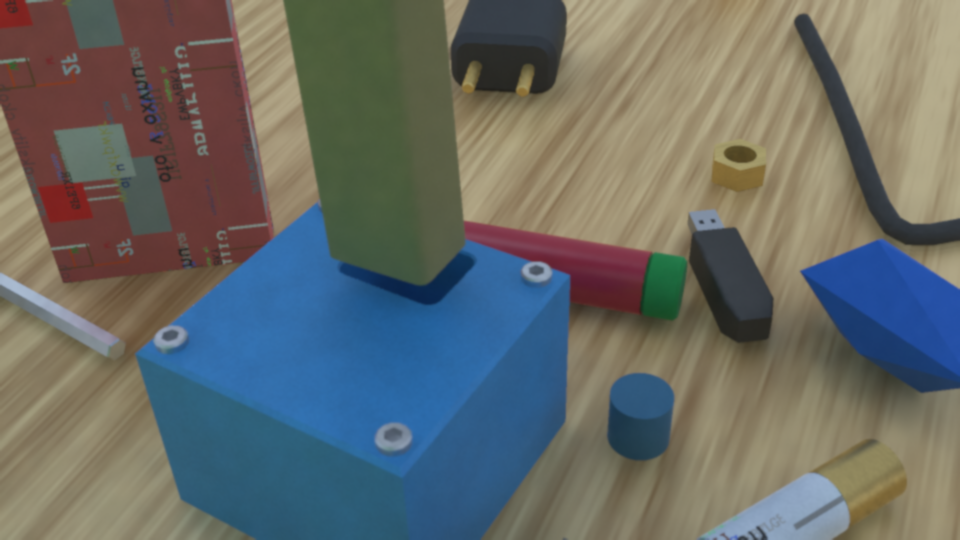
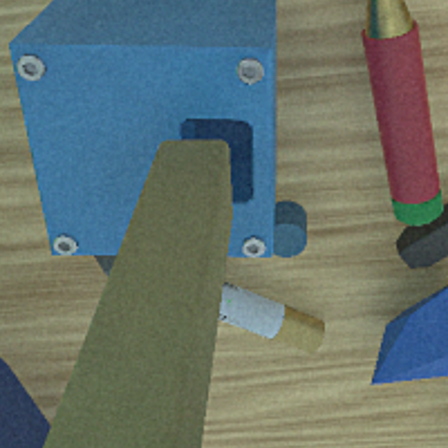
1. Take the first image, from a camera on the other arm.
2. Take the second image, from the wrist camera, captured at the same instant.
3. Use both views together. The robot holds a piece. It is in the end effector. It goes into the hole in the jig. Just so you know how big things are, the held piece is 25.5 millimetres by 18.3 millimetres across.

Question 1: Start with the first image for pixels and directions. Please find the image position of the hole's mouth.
(407, 263)
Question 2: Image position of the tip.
(398, 251)
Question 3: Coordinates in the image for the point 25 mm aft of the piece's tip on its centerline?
(384, 152)
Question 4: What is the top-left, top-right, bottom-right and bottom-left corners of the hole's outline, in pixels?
(334, 269), (383, 224), (479, 257), (433, 306)
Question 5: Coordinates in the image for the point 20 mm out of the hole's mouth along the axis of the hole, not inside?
(400, 189)
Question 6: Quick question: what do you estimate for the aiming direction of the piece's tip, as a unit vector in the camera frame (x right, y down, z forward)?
[0.06, 0.80, 0.60]
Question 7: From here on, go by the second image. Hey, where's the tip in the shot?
(197, 181)
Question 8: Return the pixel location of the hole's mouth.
(217, 163)
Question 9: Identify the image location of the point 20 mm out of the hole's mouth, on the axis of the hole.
(209, 204)
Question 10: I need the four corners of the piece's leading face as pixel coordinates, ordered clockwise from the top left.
(162, 142), (225, 141), (230, 219), (170, 219)
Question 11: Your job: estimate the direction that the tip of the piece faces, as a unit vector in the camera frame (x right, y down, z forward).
[-0.02, -0.46, 0.89]
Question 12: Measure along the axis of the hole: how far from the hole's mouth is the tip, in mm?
7 mm
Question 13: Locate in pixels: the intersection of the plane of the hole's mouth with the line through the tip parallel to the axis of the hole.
(200, 167)
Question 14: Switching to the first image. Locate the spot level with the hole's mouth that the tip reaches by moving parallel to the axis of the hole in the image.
(400, 277)
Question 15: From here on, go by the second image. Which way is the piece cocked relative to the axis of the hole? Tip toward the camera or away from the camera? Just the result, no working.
Away
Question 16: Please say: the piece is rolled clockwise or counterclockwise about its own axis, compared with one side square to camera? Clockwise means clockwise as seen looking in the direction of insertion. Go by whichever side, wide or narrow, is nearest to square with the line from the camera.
Counterclockwise
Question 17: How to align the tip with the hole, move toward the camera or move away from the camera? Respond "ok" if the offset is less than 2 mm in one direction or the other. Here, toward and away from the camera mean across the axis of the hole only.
Toward
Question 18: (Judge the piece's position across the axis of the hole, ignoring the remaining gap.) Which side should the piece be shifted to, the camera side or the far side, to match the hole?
The camera side, 3 mm.
